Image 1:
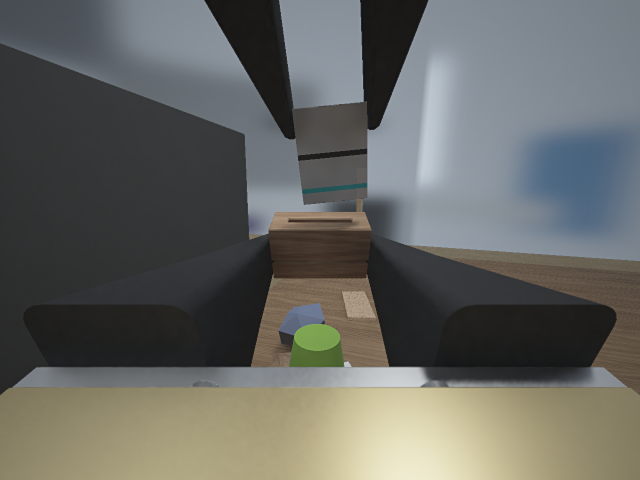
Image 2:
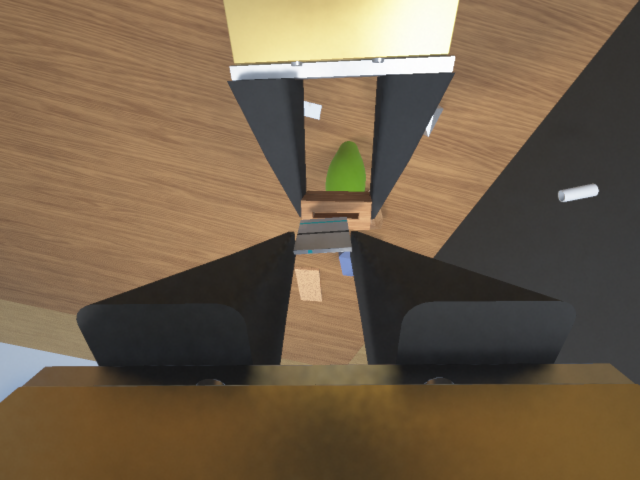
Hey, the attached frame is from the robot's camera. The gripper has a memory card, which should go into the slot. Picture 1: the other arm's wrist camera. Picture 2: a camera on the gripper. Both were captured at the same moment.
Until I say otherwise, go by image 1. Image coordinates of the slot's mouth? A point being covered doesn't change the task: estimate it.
(320, 220)

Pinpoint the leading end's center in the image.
(335, 200)

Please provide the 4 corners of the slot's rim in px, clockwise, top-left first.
(288, 218), (351, 218), (352, 221), (287, 221)

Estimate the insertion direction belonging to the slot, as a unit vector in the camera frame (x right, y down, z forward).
[0.00, 0.87, 0.50]

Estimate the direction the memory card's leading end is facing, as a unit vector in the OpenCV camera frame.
[0.09, 0.89, 0.46]

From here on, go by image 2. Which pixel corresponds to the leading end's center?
(323, 220)

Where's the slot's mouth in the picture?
(335, 215)

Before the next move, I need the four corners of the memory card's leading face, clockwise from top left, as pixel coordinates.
(300, 219), (346, 216), (346, 220), (301, 223)

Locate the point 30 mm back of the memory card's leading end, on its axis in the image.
(322, 248)

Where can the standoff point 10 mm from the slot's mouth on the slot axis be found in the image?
(334, 222)

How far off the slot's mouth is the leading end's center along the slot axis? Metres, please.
0.008 m

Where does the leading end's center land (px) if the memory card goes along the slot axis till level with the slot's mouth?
(325, 214)

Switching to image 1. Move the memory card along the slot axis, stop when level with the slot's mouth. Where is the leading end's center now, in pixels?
(334, 220)

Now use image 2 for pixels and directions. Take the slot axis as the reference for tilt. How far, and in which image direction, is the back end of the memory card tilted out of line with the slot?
5° to the right

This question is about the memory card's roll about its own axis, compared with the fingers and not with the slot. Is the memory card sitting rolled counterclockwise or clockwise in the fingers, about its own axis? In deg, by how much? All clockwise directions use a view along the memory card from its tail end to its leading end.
counterclockwise, 4°

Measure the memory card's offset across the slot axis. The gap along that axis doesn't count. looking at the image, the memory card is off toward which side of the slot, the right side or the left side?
the left side

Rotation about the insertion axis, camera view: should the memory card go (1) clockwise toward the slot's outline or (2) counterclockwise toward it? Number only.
1
